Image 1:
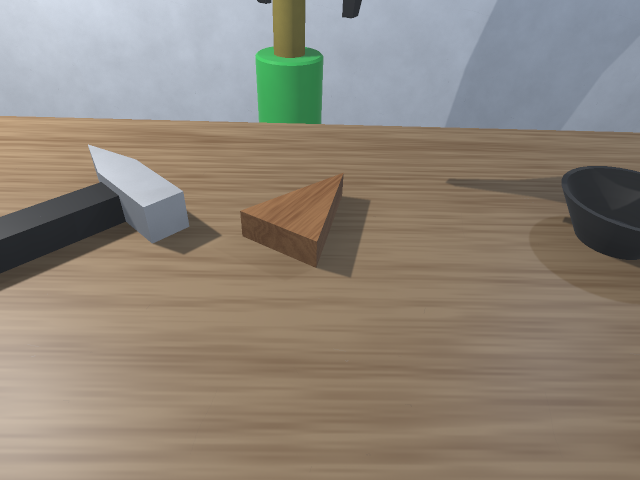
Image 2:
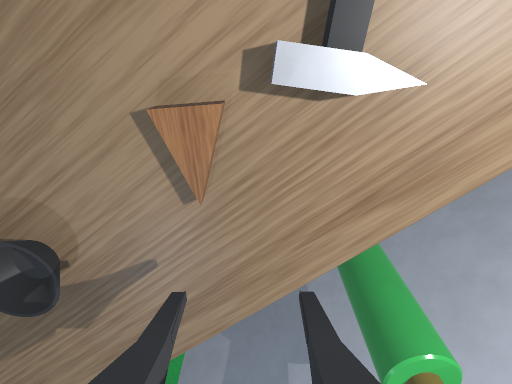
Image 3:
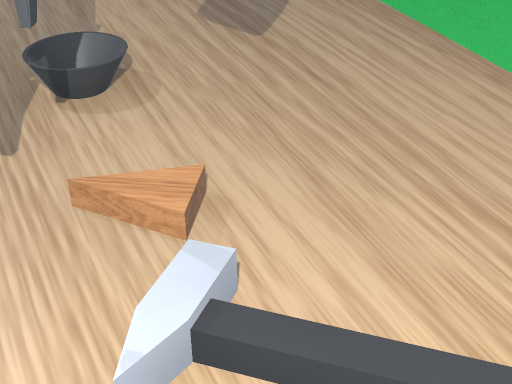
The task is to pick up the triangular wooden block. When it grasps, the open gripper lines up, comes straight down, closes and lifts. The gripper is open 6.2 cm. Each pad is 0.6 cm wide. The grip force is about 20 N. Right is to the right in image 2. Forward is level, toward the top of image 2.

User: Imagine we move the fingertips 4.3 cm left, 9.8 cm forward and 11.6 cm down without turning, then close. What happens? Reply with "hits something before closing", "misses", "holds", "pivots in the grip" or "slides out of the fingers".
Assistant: misses
